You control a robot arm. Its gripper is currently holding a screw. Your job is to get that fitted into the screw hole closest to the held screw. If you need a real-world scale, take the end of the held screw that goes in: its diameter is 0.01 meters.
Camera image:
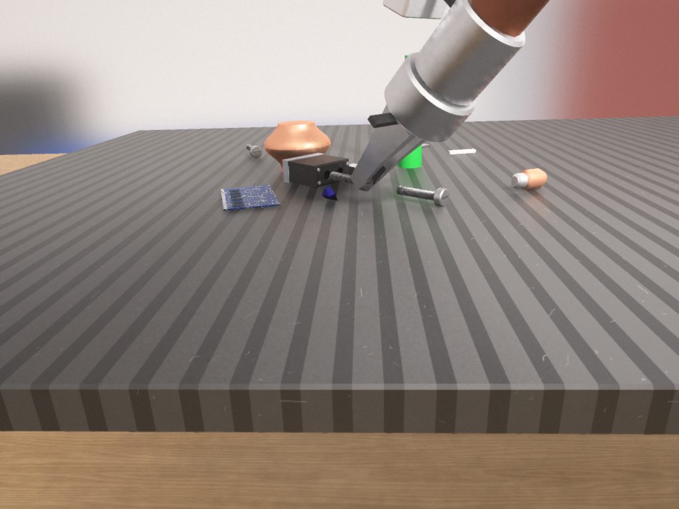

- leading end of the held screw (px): [332, 175]
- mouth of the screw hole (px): [327, 175]
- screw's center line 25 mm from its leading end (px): [347, 178]
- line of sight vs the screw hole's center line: 44 degrees
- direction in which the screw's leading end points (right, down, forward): [-0.70, -0.25, 0.67]
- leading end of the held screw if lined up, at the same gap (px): [334, 176]
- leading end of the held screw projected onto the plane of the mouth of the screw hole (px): [325, 174]
